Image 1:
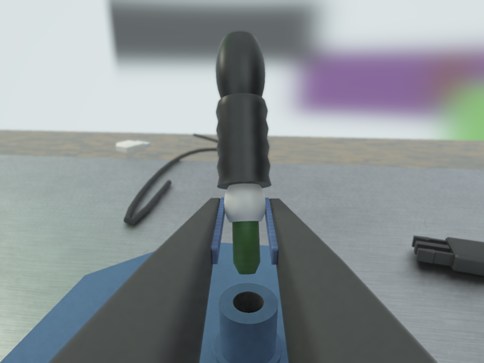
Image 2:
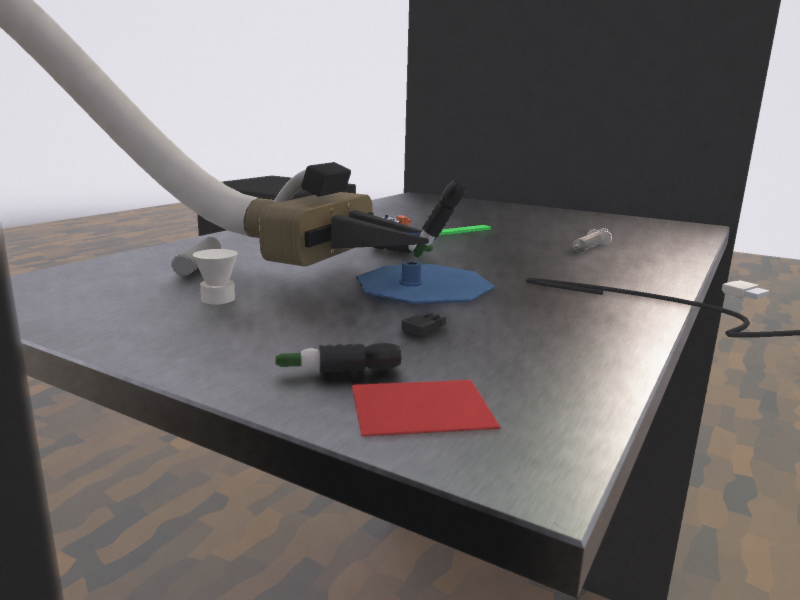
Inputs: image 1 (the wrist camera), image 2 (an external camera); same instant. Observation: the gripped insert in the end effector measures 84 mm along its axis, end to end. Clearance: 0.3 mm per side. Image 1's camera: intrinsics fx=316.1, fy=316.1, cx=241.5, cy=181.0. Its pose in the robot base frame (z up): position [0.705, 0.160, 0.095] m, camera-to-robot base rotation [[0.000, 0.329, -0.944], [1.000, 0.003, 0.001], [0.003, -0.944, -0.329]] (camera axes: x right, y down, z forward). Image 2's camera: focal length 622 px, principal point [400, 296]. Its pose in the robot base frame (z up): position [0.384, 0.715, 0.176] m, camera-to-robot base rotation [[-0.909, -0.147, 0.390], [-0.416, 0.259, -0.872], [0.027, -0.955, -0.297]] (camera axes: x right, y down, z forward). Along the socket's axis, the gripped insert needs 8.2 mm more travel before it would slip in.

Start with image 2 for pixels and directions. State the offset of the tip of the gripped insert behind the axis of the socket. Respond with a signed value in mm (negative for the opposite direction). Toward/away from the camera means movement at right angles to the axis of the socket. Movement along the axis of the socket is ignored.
-1
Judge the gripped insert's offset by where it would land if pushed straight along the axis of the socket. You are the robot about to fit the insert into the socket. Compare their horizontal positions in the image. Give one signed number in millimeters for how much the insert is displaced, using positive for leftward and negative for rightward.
-4 mm
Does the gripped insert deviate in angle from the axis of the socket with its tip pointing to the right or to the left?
Left
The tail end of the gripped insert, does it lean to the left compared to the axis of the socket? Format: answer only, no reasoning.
No
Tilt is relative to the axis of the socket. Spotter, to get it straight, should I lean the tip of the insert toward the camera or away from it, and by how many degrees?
Toward the camera, 10.3°
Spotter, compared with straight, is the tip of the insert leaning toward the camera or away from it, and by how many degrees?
Away from the camera, 10.3°
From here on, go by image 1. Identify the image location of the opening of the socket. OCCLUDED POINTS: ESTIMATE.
[248, 301]
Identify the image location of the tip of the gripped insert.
[247, 273]
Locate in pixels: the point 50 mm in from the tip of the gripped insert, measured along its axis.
[242, 128]
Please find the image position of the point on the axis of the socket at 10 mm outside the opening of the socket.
[248, 275]
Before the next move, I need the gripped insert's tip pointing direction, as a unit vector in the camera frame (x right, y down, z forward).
[0.03, 0.98, -0.17]
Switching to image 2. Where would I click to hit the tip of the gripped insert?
[415, 255]
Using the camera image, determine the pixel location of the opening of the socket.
[411, 263]
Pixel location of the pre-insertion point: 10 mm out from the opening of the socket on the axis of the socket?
[412, 253]
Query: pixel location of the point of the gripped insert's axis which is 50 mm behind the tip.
[441, 214]
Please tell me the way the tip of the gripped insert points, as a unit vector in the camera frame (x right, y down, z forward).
[-0.48, 0.77, 0.42]
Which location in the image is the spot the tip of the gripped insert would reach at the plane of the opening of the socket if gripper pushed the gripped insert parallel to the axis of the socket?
[415, 263]
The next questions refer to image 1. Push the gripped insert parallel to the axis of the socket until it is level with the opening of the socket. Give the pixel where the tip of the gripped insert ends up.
[246, 294]
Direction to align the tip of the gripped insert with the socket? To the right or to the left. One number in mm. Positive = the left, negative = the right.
-1
